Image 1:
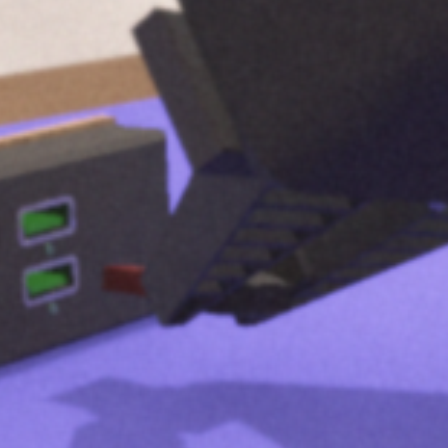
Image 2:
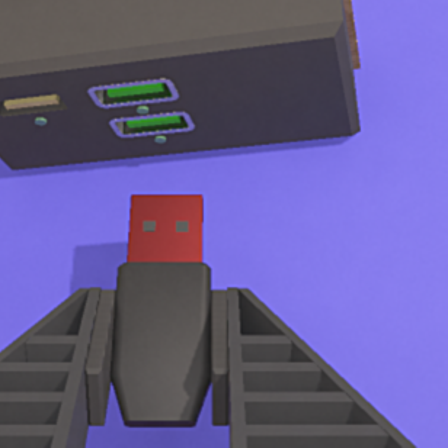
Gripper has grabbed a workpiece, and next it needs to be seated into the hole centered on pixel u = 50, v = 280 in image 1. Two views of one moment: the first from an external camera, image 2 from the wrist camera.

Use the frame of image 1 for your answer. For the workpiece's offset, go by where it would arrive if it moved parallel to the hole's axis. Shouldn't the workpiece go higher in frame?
No
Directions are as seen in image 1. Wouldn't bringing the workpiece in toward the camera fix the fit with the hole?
Yes
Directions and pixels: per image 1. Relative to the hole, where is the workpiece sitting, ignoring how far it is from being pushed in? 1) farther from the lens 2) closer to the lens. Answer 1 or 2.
1
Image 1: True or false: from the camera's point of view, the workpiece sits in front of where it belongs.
False
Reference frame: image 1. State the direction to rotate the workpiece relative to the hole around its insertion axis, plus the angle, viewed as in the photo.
counterclockwise, 13°
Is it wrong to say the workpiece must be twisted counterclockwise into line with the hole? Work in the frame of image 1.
No
